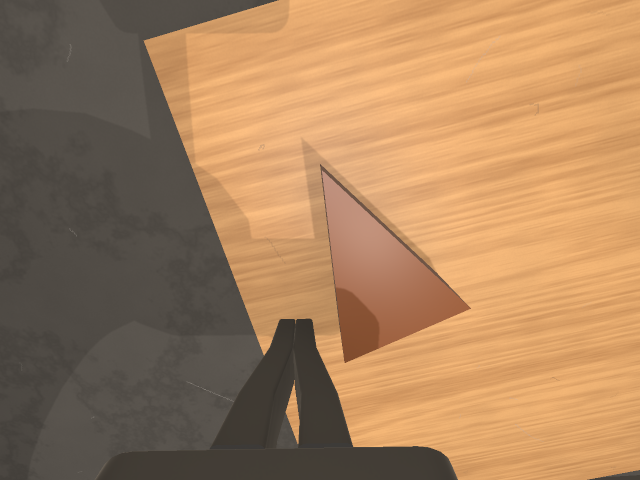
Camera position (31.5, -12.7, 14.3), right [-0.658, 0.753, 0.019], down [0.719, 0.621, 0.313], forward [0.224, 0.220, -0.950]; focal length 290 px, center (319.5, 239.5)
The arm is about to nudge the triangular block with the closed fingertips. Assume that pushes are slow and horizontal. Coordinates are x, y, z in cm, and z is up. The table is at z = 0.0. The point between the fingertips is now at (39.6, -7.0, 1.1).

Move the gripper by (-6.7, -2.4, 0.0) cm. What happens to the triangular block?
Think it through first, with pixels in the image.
The push goes from (296, 337) to (347, 216).
In the image, it goes mostly up.
The center of mass is at (373, 270). Projected to the push's height, it's at (370, 264).
The push's line passes left of the center of mass.
Pushing up, left of the center of mass, turns it clockwise.
Answer: It slides, and turns clockwise by about 15° (seen from above).
